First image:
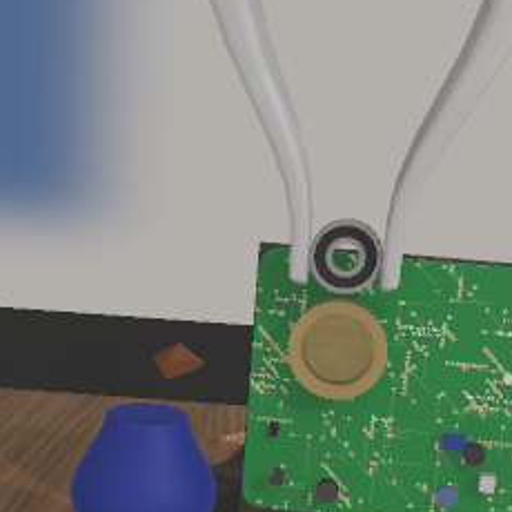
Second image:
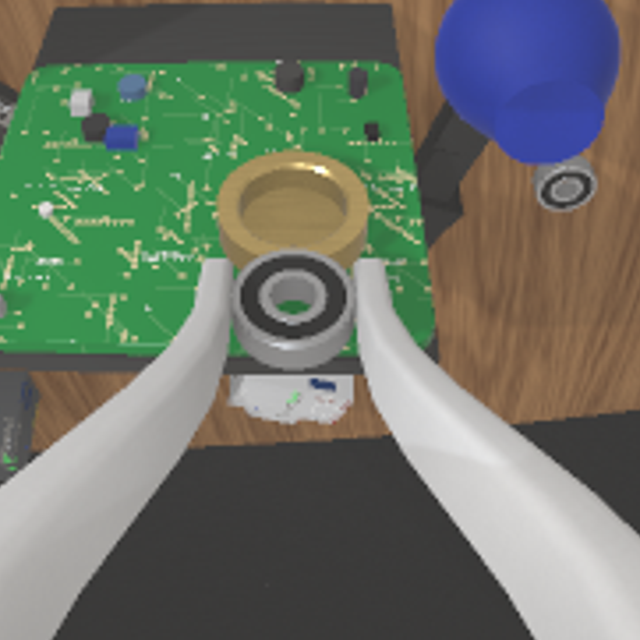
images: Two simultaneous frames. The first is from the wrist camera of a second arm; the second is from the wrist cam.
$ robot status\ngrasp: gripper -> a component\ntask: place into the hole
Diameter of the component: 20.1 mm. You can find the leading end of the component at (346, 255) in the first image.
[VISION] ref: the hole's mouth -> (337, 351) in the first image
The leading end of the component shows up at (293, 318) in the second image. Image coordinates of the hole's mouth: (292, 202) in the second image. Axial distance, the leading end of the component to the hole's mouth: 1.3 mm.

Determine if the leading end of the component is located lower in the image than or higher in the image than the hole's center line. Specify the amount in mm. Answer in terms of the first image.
28 mm higher
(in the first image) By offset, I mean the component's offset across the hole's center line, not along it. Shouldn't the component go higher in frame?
No
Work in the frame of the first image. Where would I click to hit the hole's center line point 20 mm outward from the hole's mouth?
(334, 365)
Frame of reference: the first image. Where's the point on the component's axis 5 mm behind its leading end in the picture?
(345, 256)
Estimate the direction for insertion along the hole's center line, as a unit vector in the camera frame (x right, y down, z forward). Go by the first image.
[0.14, -0.22, 0.97]
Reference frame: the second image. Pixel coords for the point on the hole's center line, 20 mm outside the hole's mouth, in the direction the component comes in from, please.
(292, 121)
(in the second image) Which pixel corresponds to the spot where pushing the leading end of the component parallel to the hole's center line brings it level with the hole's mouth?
(293, 323)
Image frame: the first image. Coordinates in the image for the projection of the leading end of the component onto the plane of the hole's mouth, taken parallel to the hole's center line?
(346, 254)
